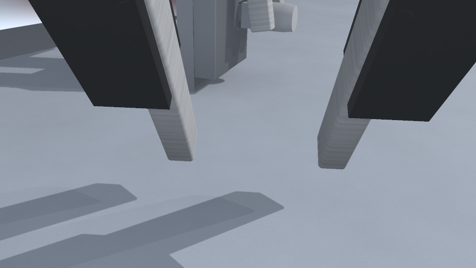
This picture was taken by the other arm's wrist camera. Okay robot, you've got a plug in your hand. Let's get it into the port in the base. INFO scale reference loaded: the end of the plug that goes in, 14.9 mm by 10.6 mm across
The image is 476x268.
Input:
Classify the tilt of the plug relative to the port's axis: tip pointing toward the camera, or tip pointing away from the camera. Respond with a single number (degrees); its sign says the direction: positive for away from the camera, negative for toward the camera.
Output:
0
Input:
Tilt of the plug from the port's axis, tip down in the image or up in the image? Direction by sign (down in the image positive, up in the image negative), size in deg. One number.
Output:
0
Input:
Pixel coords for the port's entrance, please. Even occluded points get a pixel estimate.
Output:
(241, 14)
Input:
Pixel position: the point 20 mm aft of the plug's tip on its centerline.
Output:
(274, 16)
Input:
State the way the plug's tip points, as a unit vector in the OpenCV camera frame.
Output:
[-0.93, -0.17, 0.31]
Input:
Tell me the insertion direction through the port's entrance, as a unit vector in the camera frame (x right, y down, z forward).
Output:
[-0.93, -0.18, 0.31]
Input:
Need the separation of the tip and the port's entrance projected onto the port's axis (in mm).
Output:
1.8
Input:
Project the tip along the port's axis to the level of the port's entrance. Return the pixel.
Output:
(241, 14)
